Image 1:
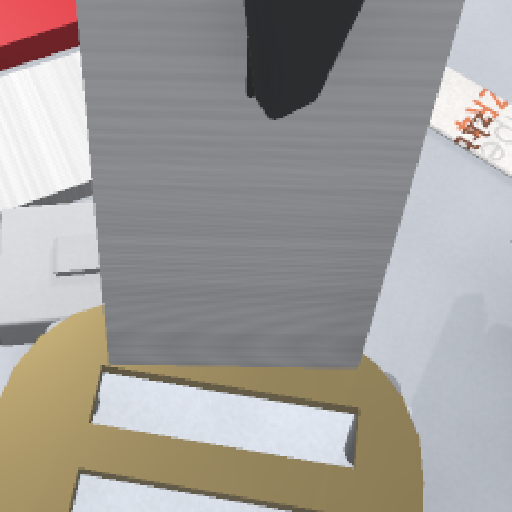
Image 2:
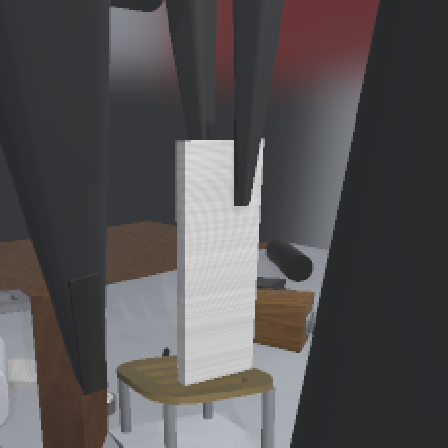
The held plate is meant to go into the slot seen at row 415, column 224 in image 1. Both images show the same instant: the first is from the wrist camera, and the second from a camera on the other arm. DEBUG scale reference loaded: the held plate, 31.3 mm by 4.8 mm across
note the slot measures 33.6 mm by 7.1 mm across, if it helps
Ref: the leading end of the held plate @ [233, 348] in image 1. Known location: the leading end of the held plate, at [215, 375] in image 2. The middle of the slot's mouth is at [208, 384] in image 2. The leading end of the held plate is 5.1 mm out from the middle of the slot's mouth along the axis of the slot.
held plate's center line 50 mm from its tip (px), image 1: [255, 120]
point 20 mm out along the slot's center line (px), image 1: [224, 363]
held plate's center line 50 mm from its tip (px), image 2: [218, 239]
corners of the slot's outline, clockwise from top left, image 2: [165, 387], [241, 376], [250, 380], [172, 392]
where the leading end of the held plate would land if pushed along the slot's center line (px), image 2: [215, 388]
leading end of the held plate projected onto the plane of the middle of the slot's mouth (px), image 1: [233, 361]
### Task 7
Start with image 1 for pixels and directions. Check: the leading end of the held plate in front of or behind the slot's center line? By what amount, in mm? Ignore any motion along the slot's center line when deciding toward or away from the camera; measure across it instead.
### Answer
behind, 7 mm
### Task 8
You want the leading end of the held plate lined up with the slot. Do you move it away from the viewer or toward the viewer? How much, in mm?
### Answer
toward, 7 mm
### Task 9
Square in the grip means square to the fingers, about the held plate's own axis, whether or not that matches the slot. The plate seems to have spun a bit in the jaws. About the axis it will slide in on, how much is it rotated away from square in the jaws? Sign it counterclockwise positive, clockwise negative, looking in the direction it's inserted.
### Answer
-29°
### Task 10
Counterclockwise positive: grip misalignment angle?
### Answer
-29°
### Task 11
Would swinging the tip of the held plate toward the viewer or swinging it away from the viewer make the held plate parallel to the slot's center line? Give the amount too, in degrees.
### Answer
away, 5°
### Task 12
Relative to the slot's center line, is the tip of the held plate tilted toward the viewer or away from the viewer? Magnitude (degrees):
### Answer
toward, 5°
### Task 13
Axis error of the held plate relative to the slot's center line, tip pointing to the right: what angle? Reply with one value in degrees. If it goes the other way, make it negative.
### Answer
-2
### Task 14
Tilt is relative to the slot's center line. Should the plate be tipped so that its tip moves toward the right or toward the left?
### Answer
Its tip should move toward the right.
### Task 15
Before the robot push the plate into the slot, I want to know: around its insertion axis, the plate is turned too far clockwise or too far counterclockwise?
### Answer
Too far counterclockwise
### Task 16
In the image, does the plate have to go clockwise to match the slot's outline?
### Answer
Yes.
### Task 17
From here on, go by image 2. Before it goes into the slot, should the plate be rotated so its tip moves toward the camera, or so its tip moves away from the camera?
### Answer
It should be rotated so its tip moves toward the camera.
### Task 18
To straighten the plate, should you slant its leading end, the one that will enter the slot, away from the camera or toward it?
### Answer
toward
